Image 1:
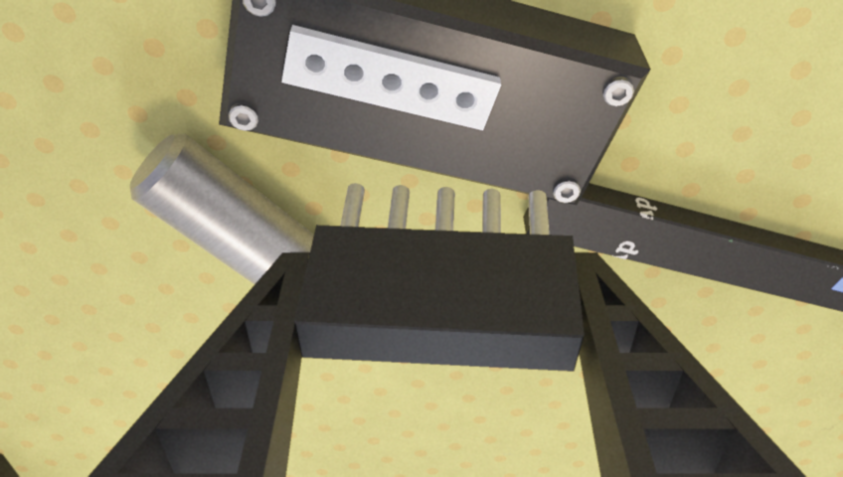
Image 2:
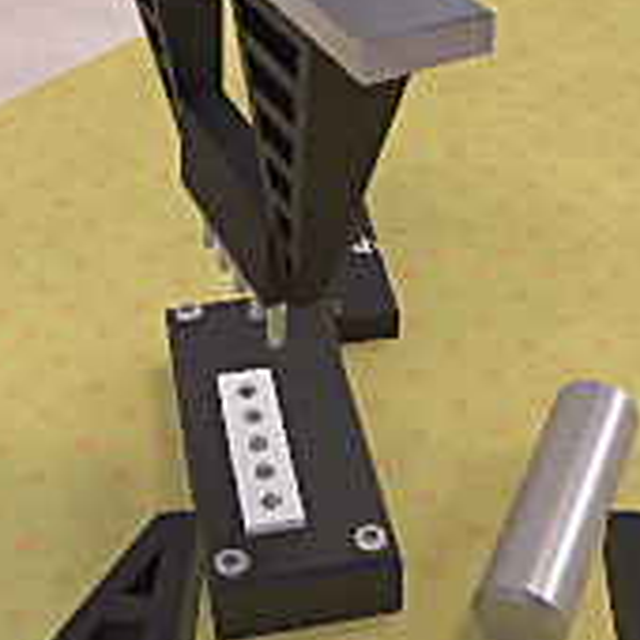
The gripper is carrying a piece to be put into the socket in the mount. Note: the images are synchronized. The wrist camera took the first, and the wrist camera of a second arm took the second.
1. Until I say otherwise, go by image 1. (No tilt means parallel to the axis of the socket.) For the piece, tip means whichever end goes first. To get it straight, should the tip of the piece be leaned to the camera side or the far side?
Lean it 4° to the far side.
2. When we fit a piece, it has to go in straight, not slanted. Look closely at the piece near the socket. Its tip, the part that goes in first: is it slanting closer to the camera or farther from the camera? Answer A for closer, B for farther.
A
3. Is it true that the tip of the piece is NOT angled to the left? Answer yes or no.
yes
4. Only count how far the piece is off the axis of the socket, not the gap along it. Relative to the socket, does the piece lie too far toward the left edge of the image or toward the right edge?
It lies too far toward the right edge.
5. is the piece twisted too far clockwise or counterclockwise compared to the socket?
counterclockwise
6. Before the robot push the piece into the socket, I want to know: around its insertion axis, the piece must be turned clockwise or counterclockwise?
Clockwise
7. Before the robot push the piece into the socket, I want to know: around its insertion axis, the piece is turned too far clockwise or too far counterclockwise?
Too far counterclockwise
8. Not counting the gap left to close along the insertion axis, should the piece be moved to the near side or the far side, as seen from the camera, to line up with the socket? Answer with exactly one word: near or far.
near
